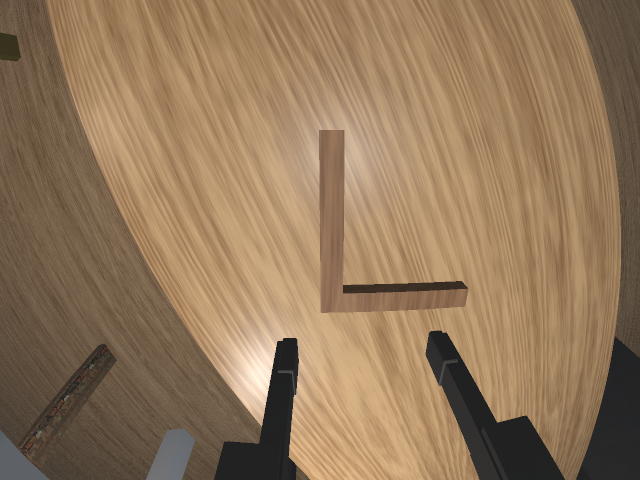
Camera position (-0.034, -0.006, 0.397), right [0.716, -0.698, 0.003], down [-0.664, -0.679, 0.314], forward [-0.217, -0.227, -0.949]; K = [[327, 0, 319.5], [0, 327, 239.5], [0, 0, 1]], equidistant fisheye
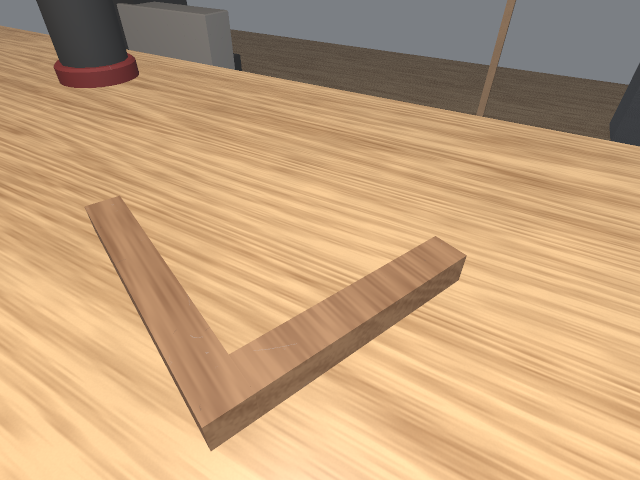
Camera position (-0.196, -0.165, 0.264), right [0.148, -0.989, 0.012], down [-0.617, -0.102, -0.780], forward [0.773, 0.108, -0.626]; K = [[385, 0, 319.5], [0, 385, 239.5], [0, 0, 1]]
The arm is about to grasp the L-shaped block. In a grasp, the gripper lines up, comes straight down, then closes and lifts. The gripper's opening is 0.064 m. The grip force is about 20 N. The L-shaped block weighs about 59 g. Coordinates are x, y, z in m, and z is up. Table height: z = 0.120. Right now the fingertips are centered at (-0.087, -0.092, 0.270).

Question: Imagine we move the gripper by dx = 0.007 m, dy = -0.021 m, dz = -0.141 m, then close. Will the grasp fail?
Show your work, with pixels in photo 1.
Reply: Open fingertips: (329, 260) and (400, 258)
Their height above the table: 0.008 m
Way in: a finger hits the L-shaped block at (322, 257).
Answer: Yes

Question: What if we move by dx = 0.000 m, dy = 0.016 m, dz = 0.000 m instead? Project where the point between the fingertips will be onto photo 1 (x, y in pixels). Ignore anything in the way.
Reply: (342, 329)

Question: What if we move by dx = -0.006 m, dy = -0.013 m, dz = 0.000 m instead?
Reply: (371, 368)

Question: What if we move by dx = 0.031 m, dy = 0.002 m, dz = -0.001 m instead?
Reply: (410, 305)

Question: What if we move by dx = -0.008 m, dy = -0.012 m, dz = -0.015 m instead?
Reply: (363, 351)
